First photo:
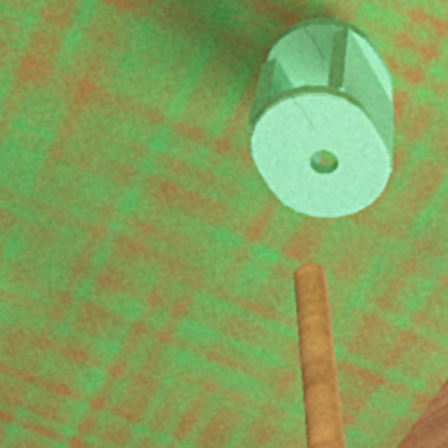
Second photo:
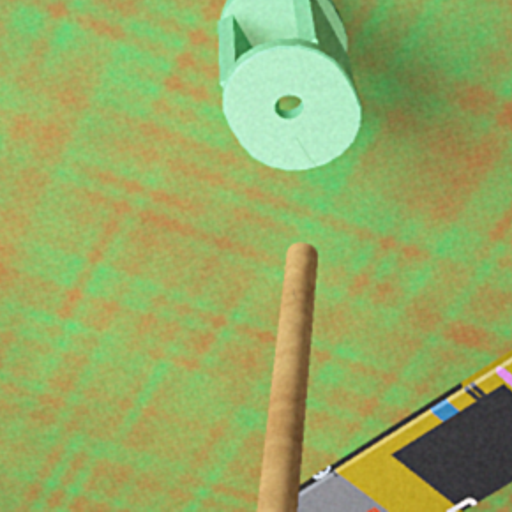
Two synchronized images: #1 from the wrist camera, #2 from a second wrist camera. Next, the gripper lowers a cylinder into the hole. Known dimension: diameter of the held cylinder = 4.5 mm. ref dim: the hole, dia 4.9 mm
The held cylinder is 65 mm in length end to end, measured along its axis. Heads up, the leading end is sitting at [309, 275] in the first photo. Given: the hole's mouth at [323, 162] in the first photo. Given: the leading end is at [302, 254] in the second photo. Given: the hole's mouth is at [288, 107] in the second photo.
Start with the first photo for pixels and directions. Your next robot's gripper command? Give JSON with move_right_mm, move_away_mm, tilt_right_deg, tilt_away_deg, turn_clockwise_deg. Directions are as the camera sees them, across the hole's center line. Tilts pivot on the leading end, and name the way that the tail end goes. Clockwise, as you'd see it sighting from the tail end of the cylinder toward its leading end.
{"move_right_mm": 0.2, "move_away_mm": 3.5, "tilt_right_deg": -8, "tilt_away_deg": 0, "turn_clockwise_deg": 0}
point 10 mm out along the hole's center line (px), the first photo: [319, 197]
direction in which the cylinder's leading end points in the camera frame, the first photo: [-0.09, -0.50, 0.86]
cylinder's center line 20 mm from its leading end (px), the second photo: [292, 354]
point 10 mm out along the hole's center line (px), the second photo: [293, 141]
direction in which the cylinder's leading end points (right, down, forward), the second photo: [0.09, -0.49, 0.87]
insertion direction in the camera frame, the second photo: [-0.05, -0.50, 0.87]
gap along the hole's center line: 33 mm
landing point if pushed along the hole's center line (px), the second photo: [287, 124]
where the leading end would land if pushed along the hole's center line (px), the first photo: [324, 145]

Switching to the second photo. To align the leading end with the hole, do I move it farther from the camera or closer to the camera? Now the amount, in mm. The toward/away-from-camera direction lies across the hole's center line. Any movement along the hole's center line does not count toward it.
3 mm closer
